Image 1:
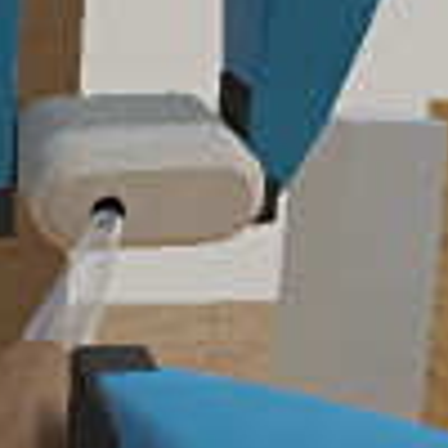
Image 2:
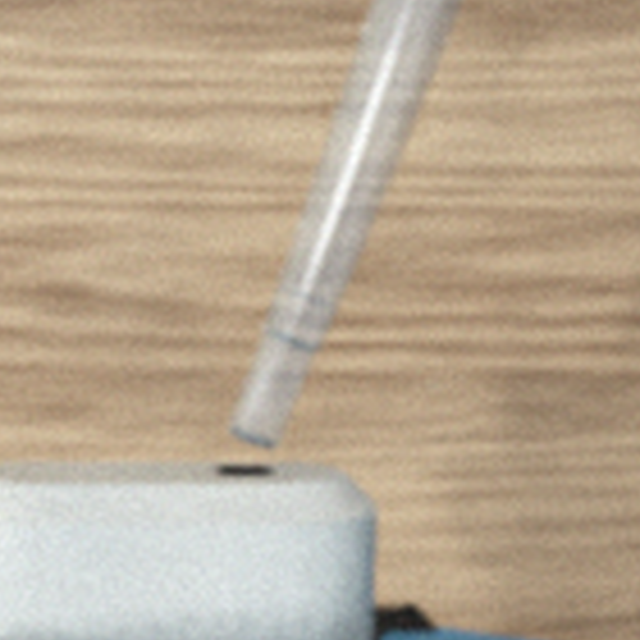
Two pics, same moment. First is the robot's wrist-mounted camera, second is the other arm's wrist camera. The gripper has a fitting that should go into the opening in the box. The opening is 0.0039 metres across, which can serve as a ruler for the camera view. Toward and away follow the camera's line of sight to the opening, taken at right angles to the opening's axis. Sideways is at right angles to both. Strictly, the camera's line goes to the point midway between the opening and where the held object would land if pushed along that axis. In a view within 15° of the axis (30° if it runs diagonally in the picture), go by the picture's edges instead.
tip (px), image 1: (106, 225)
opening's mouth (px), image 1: (108, 211)
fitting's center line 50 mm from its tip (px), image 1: (34, 398)
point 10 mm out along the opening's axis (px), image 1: (127, 247)
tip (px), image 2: (251, 438)
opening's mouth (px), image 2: (244, 470)
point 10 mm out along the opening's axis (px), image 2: (246, 319)
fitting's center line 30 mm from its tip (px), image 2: (413, 11)
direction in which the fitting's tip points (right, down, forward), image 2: [-0.35, 0.94, 0.06]
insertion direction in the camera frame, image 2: [-0.01, 1.00, -0.06]
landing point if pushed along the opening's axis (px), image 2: (251, 468)
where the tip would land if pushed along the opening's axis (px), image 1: (102, 218)
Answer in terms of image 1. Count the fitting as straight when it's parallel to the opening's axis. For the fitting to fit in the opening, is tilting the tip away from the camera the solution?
No
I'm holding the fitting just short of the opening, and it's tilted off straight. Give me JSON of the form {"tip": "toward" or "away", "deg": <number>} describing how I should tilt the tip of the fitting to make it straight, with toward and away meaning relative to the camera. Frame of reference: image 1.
{"tip": "toward", "deg": 16}
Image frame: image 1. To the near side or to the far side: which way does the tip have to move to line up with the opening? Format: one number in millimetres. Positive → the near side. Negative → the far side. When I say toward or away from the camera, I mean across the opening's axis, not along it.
0.4
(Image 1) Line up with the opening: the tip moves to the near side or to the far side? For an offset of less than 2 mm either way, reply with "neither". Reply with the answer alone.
neither
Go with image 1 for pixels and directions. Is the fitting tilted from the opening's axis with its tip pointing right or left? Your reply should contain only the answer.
right
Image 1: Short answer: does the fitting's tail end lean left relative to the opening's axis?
yes
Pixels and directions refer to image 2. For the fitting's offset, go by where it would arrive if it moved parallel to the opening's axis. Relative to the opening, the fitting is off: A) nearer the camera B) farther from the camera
B
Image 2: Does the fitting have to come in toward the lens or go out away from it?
in
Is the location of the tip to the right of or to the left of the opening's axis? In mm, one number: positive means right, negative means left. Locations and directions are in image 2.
0.5
